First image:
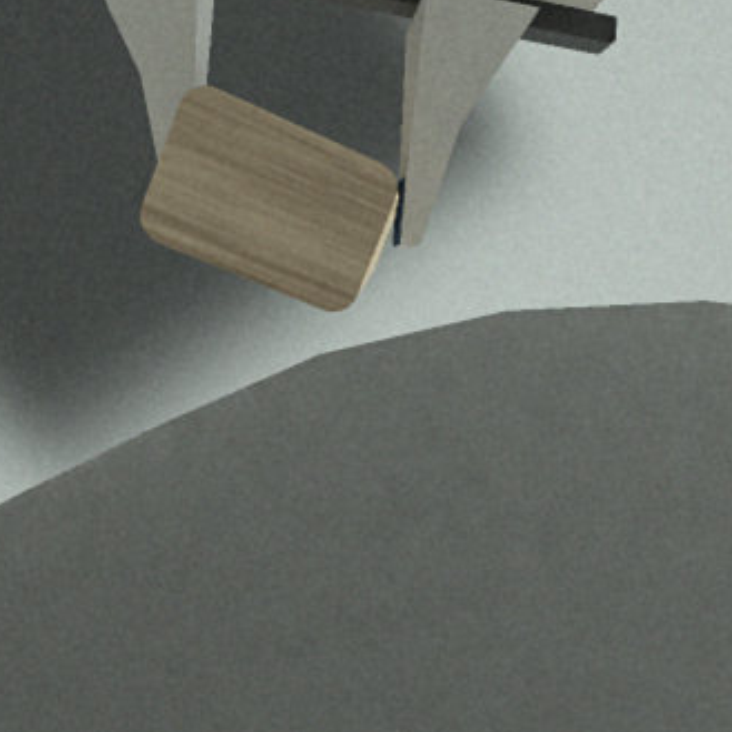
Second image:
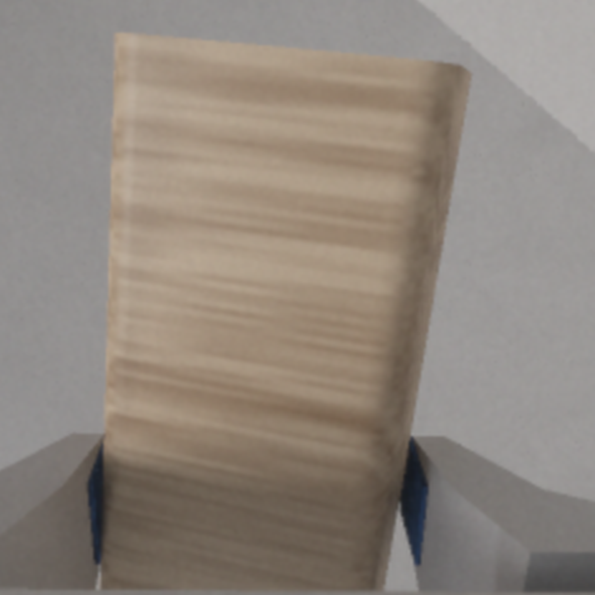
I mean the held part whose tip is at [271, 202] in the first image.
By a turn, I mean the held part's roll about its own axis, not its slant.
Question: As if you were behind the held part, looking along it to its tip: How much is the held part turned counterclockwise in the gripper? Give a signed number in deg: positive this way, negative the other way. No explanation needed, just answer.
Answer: +17
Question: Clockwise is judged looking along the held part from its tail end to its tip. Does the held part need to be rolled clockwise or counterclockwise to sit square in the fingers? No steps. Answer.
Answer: clockwise
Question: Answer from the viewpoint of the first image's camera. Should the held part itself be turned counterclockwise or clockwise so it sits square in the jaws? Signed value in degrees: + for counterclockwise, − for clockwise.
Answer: +17
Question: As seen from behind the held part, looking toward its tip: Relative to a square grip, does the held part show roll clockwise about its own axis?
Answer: no
